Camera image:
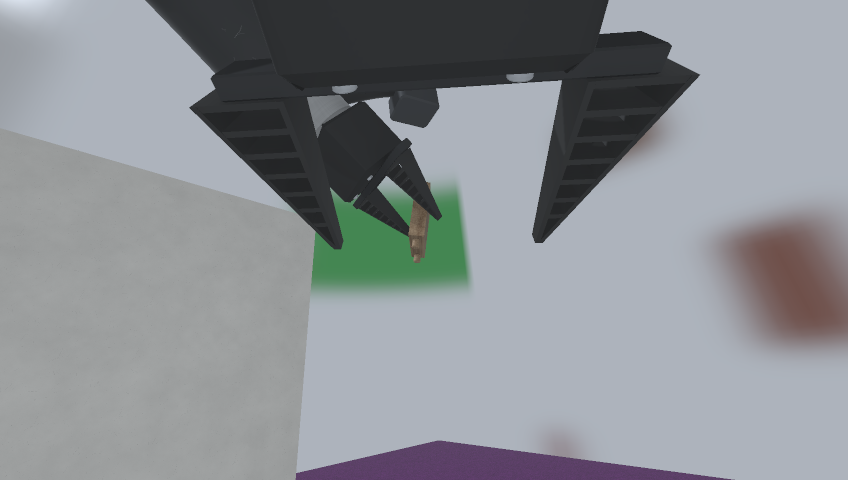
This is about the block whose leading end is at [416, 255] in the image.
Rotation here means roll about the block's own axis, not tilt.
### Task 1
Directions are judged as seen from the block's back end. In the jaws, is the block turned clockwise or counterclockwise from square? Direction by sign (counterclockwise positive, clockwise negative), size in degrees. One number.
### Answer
-30
